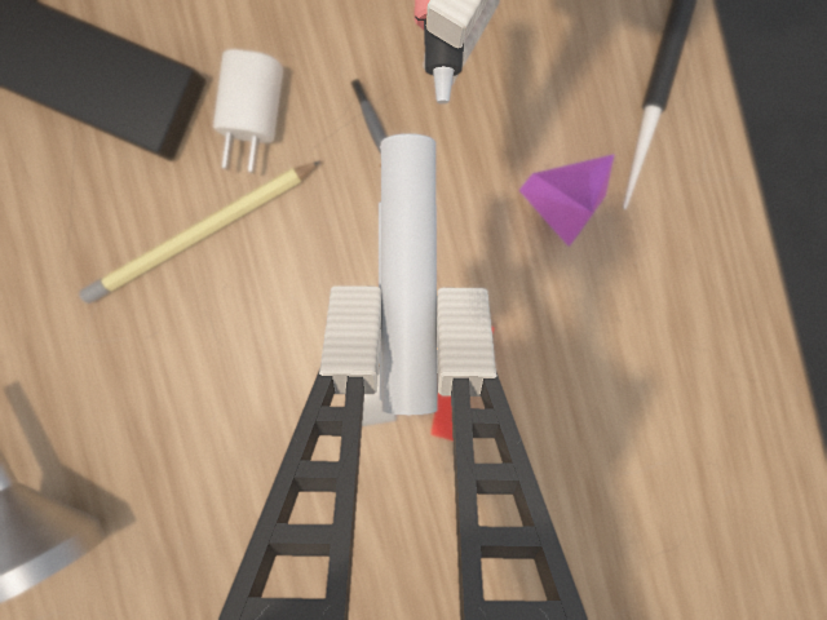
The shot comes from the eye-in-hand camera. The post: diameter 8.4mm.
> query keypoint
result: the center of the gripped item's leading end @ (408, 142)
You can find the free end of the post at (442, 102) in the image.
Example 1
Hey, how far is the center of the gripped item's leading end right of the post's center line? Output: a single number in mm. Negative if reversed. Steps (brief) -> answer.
Leading end at (408, 142), post at (442, 102)
Gap along the axis ≈ 7.6 mm
Pushed straight on, it lands at (409, 104)
Its miss has a component of 33.8 px left
Scale that way ≈ 4.92 px/mm
Offset = 33.8 / 4.92 = 6.9 mm
=> -6.9
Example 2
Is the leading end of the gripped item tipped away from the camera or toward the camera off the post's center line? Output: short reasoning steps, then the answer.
Leading end at (408, 142)
50 mm back along its center line: (409, 384)
If it were straight, that would be at (404, 381)
The difference has a component of 3.6 px toward the camera
At about 0.95 px/mm, that's 3.6 / 0.95 = 3.8 mm
Its tail end leans asin(3.8 / 50) = 4° that way, so its leading end points away from the camera
=> away
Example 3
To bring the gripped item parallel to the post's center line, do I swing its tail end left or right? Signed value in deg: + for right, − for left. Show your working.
Leading end at (408, 142)
50 mm back along its center line: (409, 384)
If it were straight, that would be at (404, 381)
The difference has a component of 5.3 px right
At about 4.79 px/mm, that's 5.3 / 4.79 = 1.1 mm
Its tail end leans asin(1.1 / 50) = 1° that way, so its leading end points left
=> -1
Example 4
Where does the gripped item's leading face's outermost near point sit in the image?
(407, 133)
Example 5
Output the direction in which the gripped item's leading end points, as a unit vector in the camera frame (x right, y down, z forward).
[0.00, -1.00, 0.01]
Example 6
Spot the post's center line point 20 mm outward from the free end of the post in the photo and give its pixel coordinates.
(440, 202)
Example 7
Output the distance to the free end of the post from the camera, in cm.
12.1 cm
